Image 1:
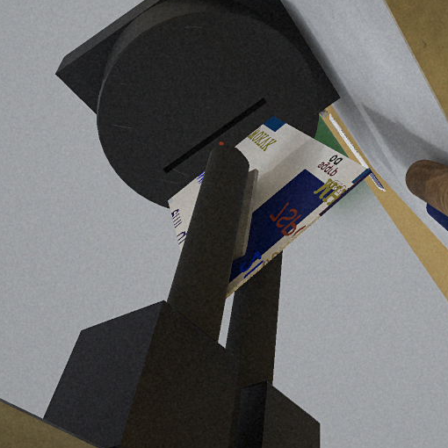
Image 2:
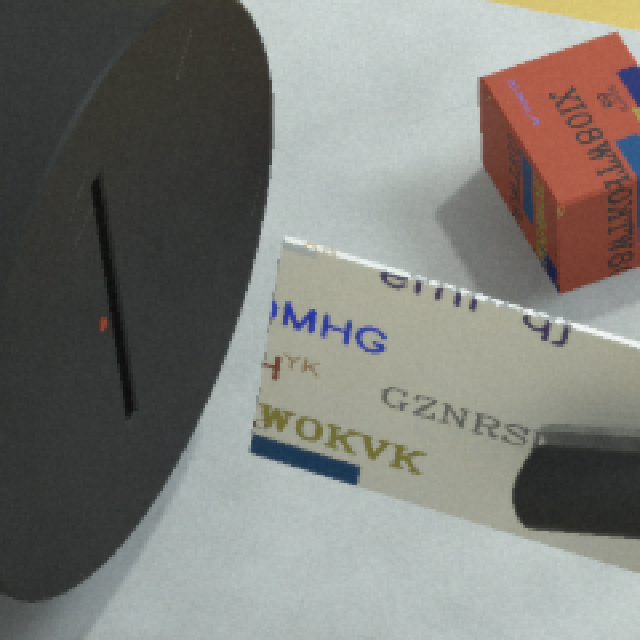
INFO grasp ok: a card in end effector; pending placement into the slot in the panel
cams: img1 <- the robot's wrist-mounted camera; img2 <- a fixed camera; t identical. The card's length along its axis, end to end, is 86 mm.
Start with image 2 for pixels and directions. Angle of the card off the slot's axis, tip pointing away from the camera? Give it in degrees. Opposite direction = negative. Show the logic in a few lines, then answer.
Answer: If it were straight, the card would be seen about 71° from end-on
It's seen about 84° from end-on
Its tail end leans 84 - 71 = 13° further from the camera, so its tip points nearer to the camera
=> -13
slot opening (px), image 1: [215, 136]
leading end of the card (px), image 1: [222, 158]
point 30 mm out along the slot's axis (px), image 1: [224, 167]
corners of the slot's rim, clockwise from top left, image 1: [162, 169], [263, 98], [267, 102], [166, 173]
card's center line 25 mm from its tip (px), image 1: [235, 174]
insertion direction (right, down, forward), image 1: [-0.31, -0.43, 0.85]
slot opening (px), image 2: [115, 302]
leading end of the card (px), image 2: [265, 347]
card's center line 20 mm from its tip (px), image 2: [393, 386]
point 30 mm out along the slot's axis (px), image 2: [293, 362]
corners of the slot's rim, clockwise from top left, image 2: [100, 173], [136, 411], [128, 424], [92, 185]
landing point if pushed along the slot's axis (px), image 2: [120, 298]
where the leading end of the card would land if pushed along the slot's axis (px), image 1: [214, 133]

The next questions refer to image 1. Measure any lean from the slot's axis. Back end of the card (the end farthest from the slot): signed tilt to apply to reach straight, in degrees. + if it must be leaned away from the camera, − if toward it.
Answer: 12°
